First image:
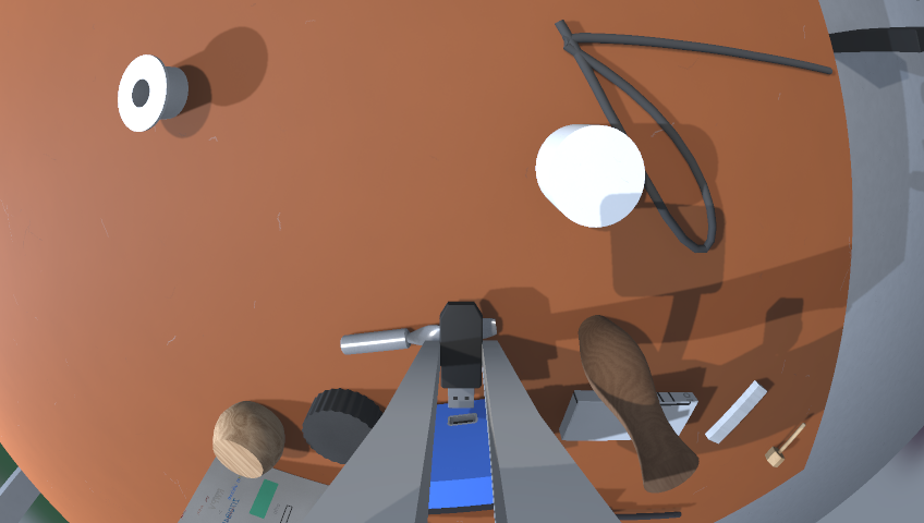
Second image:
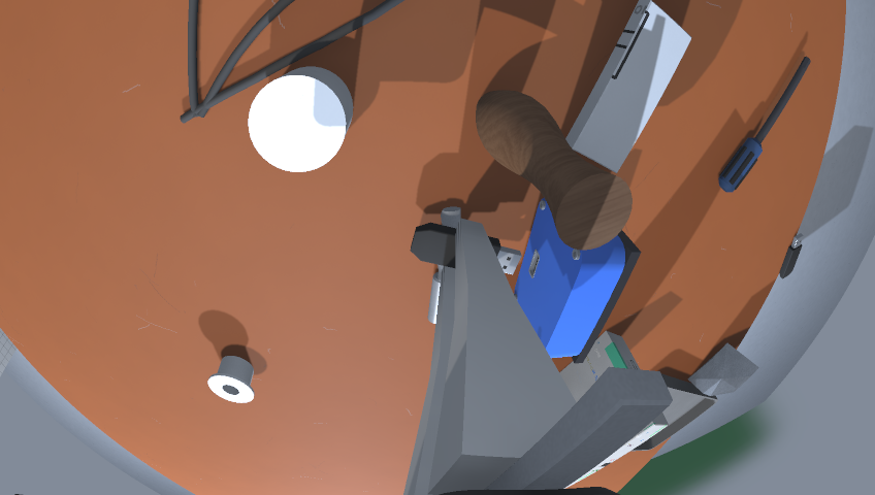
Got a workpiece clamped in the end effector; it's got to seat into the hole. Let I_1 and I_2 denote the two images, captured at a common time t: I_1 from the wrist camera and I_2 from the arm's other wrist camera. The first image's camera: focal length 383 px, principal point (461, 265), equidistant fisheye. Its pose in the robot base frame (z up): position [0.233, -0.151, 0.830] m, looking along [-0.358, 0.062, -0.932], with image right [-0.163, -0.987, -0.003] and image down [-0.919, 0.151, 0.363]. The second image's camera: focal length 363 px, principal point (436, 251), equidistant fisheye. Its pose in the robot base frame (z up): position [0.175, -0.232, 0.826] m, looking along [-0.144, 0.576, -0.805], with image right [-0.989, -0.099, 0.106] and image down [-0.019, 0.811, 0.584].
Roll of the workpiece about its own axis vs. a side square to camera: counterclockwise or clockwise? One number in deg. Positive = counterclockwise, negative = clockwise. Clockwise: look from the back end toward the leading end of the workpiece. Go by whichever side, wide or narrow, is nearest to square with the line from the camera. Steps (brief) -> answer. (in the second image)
Across its leading end, its midline runs from (512, 272) to (521, 253)
Square to the camera, that would run from (513, 274) to (519, 250)
So it's rolled about 32° clockwise
So: -32
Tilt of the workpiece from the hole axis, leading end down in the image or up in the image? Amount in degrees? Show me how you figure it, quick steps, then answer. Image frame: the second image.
Leading end at (516, 262)
50 mm back along its center line: (417, 239)
If it were straight, that would be at (414, 261)
The difference has a component of 21.7 px up in the image
At about 2.16 px/mm, that's 21.7 / 2.16 = 10.0 mm
Its back end leans asin(10.0 / 50) = 12° that way, so its leading end points down in the image
So: Down, 12 deg
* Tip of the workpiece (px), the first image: (461, 405)
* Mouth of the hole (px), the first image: (462, 419)
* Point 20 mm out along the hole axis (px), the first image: (455, 389)
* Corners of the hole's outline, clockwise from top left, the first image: (449, 417), (475, 414), (475, 421), (449, 424)
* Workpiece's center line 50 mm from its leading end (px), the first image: (461, 307)
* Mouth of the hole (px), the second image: (534, 264)
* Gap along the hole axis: 9.8 mm
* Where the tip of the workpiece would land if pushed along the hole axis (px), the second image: (534, 263)
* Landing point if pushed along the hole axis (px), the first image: (464, 419)
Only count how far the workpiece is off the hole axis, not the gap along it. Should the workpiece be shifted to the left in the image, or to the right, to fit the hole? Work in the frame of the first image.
It should be shifted to the left.
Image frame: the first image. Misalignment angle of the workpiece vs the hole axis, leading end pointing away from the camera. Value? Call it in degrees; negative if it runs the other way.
-5
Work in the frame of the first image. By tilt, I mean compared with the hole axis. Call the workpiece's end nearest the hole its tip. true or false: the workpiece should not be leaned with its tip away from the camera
false
